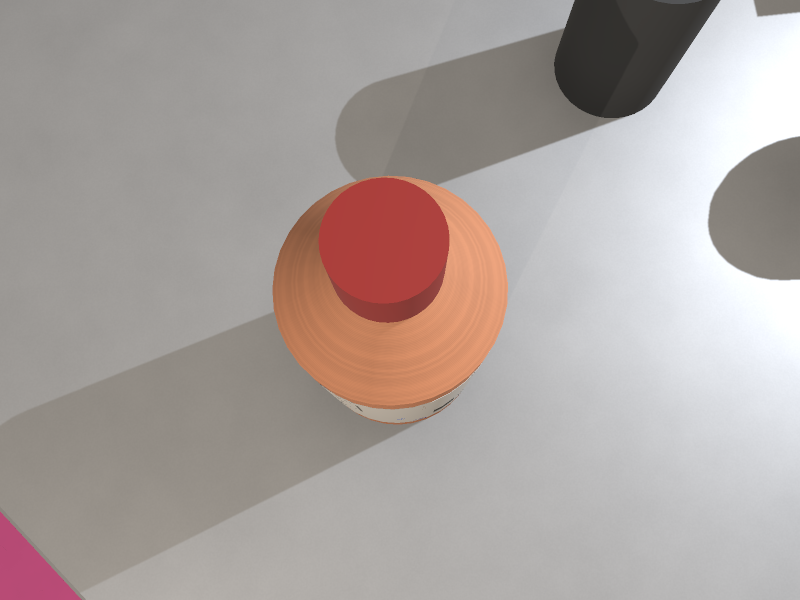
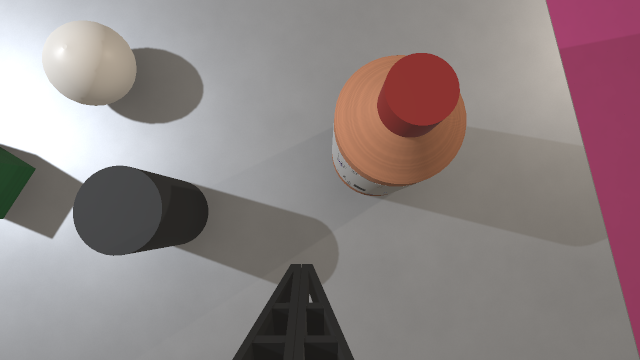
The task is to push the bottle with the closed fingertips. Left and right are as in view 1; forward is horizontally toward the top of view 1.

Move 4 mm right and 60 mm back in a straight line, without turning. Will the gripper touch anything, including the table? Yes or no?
No
